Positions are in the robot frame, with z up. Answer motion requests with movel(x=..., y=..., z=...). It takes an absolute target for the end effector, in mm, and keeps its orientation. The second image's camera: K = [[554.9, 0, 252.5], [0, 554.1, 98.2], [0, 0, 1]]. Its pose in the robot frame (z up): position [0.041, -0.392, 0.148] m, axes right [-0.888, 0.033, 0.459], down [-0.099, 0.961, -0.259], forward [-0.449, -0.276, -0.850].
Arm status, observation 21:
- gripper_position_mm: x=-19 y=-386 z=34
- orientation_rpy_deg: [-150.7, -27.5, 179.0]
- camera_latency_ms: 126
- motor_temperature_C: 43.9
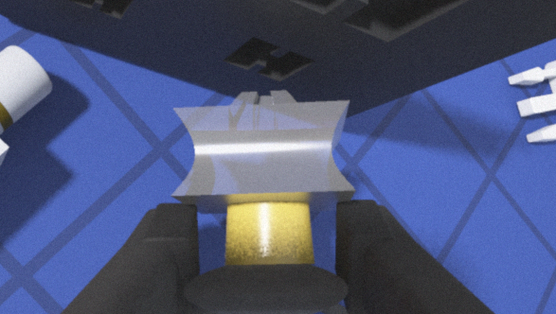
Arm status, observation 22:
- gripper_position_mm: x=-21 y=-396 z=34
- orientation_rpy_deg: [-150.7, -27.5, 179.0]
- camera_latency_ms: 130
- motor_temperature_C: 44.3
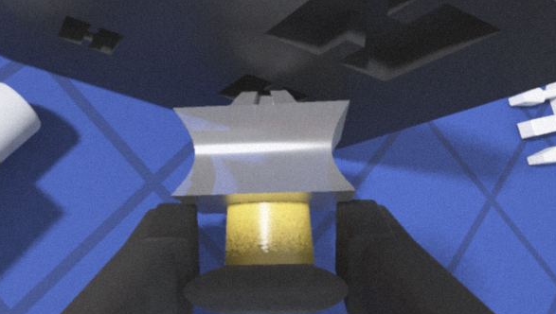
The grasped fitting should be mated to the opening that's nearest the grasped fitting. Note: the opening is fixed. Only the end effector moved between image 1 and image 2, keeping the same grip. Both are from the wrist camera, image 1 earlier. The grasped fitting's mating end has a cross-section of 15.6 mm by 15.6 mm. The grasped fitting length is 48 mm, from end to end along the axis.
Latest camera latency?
130 ms
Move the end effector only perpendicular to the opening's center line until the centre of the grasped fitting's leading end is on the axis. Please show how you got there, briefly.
Now at x=-21 y=-396 z=34
Move by x=-2 y=0 z=-5
x: -21 - 2 = -23
y: -396 + 0 = -396
z: 34 - 5 = 29
So: movel(x=-23, y=-396, z=29)
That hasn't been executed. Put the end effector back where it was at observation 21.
movel(x=-19, y=-386, z=34)
